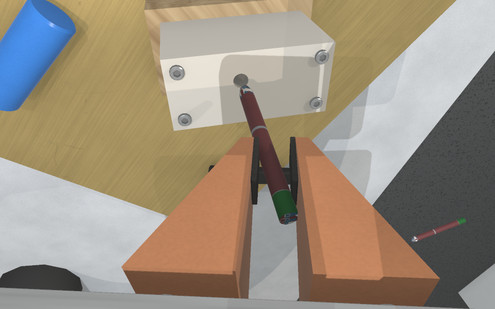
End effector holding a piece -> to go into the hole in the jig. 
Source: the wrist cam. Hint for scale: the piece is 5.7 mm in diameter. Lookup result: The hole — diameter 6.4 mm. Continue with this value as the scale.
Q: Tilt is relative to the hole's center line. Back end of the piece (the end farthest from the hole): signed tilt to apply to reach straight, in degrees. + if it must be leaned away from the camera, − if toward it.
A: -7°
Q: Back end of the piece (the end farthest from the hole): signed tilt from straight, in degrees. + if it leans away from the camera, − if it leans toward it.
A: 7°
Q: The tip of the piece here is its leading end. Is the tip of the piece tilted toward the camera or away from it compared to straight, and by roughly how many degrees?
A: Toward the camera, 7°
